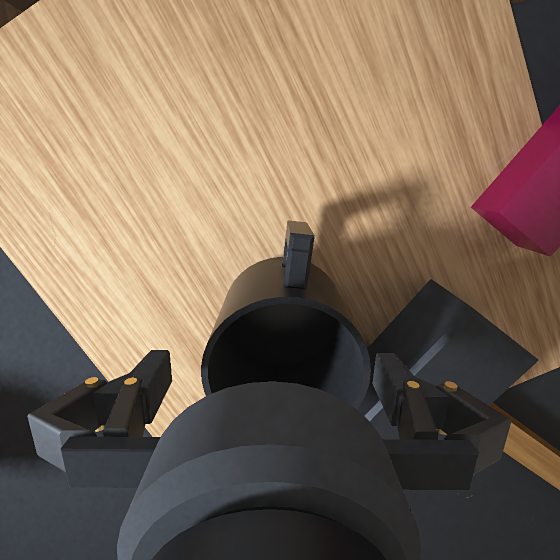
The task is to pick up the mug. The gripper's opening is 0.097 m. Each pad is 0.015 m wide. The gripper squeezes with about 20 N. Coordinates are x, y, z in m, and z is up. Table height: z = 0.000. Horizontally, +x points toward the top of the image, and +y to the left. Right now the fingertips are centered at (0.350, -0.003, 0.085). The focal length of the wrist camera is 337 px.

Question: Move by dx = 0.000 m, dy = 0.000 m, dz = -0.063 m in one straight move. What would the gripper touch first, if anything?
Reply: The mug

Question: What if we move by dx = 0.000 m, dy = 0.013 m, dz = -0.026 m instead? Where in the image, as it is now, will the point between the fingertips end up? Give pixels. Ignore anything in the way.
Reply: (249, 341)

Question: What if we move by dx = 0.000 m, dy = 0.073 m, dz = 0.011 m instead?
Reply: (108, 382)

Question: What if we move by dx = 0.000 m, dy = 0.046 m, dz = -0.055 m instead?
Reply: (201, 320)

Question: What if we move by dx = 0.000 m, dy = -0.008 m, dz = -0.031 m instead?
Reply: (288, 337)
